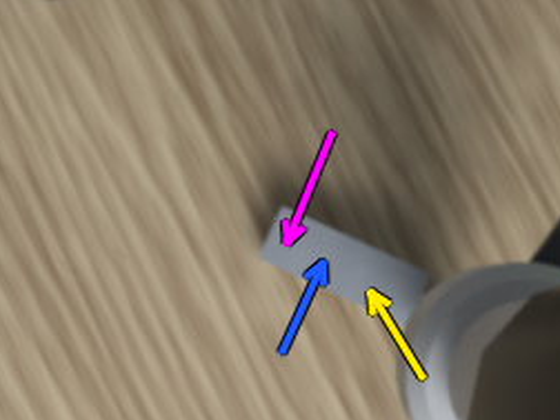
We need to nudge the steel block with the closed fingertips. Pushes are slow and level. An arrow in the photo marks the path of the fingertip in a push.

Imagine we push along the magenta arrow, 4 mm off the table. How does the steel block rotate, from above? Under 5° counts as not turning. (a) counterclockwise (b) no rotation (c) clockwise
a

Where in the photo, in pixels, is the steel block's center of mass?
[343, 266]

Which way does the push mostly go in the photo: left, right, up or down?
down

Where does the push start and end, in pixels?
From [331, 133] to [287, 242]
